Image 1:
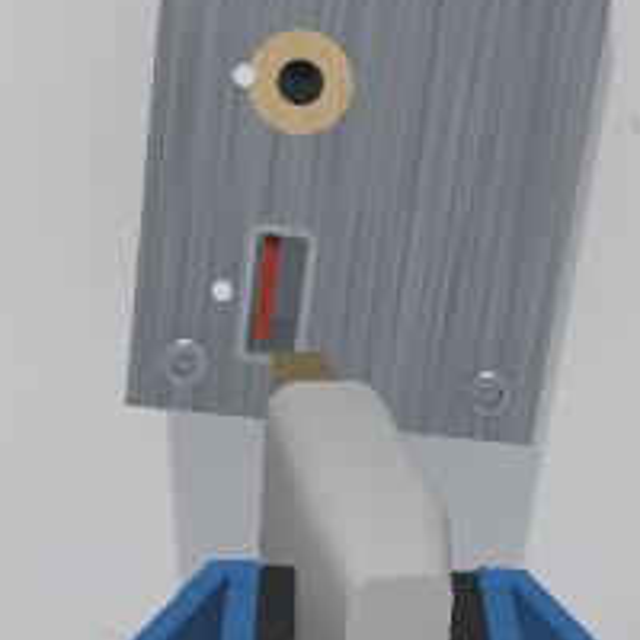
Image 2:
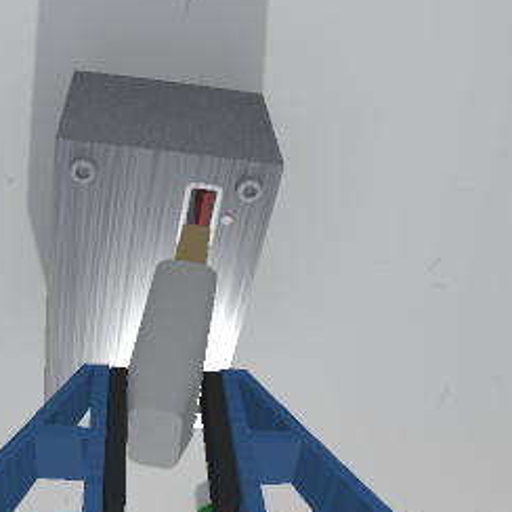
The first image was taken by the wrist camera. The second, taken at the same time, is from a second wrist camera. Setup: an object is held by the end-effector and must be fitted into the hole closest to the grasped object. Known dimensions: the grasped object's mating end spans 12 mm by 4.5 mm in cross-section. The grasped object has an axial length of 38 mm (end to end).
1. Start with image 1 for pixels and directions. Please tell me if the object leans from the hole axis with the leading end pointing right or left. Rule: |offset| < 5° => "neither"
left
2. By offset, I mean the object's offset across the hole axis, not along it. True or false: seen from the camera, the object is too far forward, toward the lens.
False
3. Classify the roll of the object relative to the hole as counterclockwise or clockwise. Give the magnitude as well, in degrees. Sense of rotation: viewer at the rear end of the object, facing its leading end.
3.7° counterclockwise
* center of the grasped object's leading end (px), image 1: [294, 416]
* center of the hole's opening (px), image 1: [275, 295]
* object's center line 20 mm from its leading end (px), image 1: [338, 522]
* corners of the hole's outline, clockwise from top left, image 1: [258, 232], [307, 238], [293, 356], [244, 351]
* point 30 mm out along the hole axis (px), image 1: [265, 408]
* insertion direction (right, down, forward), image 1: [-0.10, -0.28, 0.95]
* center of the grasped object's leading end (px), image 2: [193, 254]
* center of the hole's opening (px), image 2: [199, 216]
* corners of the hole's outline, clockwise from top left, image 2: [191, 187], [217, 190], [206, 243], [181, 241]
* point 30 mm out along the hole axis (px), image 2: [208, 326]
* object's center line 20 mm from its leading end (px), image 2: [175, 338]
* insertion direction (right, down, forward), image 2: [-0.06, -0.57, 0.82]
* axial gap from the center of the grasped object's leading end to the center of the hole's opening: 18.7 mm
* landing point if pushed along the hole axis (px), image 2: [189, 192]
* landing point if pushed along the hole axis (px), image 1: [297, 345]
